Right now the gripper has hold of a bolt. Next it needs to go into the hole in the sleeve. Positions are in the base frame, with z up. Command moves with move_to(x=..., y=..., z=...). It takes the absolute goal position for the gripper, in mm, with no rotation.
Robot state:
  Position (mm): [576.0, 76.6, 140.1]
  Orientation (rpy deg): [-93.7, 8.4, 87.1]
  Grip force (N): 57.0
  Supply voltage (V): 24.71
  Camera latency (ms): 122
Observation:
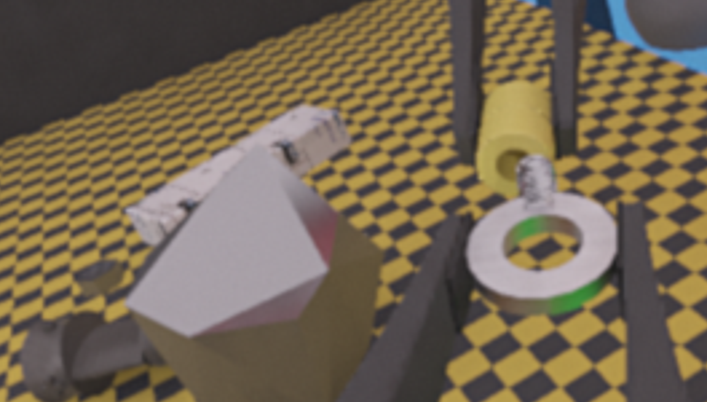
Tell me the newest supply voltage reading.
24.71 V
